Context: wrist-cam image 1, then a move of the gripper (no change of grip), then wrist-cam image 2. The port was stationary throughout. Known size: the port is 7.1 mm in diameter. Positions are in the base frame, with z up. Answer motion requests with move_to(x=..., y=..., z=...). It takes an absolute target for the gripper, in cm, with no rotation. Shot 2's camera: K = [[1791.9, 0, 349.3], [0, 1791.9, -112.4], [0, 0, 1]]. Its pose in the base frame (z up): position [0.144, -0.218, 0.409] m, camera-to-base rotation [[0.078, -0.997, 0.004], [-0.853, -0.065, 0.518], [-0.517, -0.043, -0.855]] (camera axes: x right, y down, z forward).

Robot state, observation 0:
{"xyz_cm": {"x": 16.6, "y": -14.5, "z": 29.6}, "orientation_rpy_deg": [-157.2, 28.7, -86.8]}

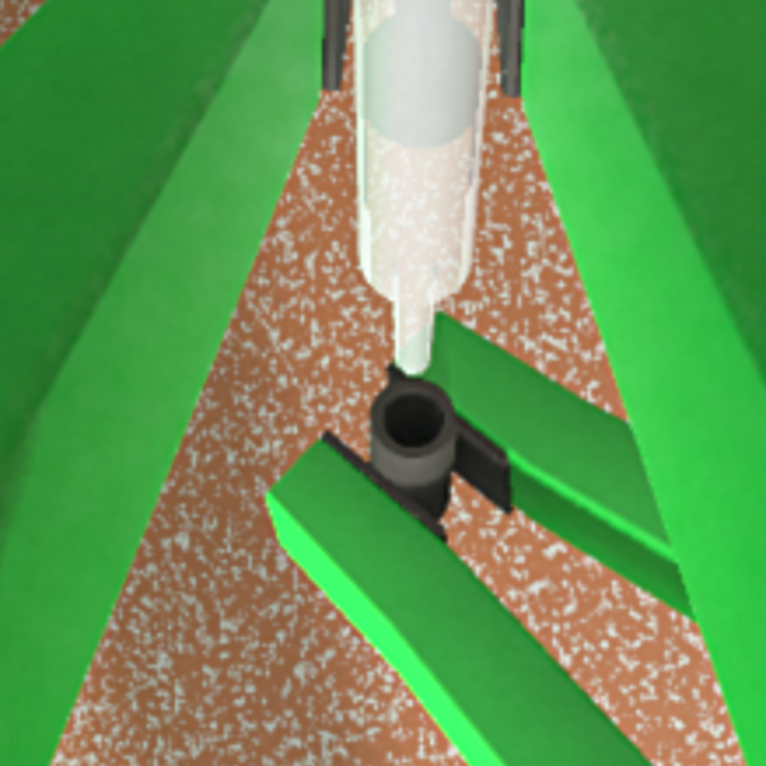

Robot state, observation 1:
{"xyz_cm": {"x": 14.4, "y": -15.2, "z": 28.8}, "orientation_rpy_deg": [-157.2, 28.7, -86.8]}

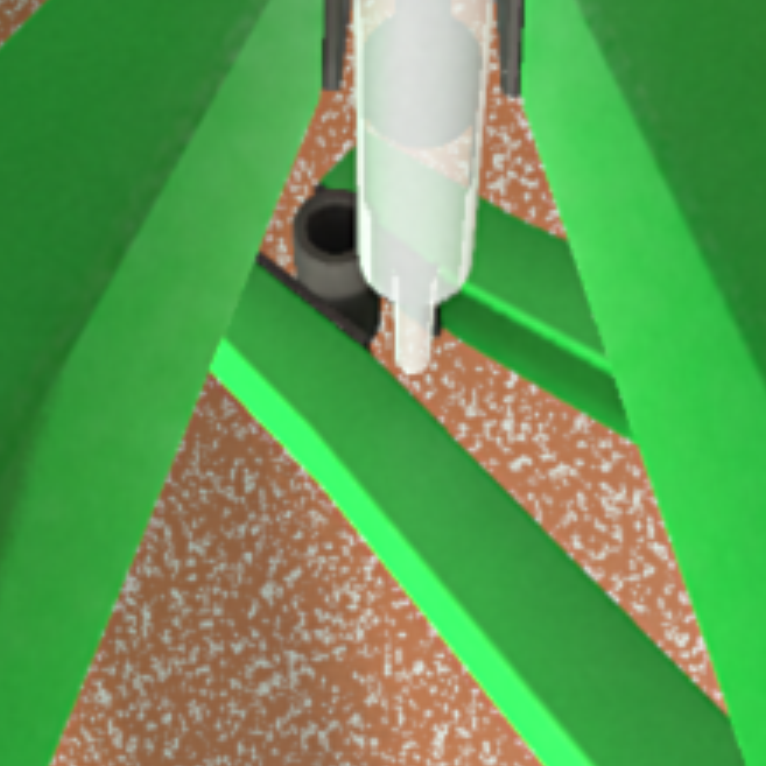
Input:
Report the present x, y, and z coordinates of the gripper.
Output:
{"x": 14.4, "y": -15.2, "z": 28.8}
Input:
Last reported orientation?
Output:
[-157.2, 28.7, -86.8]
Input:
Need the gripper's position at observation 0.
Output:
{"x": 16.6, "y": -14.5, "z": 29.6}
